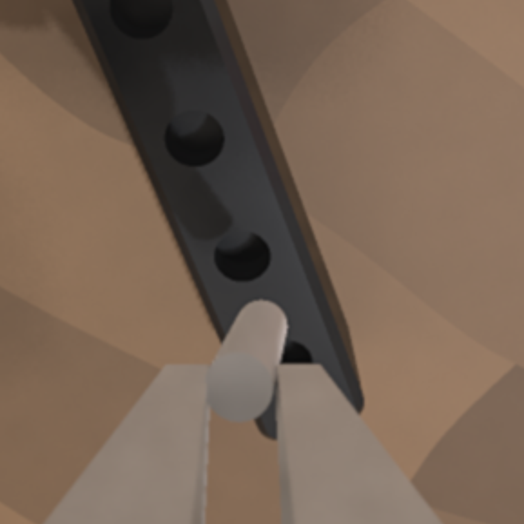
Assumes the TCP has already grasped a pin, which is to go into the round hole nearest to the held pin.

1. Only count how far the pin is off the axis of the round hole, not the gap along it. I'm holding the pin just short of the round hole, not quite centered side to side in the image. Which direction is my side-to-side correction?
Leftward.
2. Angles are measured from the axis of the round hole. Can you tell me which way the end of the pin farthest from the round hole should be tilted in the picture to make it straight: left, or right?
Right
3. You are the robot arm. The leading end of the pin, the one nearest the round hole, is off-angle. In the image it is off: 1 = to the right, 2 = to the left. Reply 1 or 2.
1
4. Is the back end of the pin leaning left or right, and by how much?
Left, 5.1°
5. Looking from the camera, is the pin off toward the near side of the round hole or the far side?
Far side
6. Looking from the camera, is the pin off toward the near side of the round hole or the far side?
Far side
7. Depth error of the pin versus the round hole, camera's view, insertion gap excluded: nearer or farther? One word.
farther
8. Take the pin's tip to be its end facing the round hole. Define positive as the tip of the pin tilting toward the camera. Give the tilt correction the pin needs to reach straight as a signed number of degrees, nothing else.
20.8
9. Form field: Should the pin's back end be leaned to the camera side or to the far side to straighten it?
The back end should be leaned 20.8° to the far side.
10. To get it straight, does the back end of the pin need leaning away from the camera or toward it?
Away from the camera
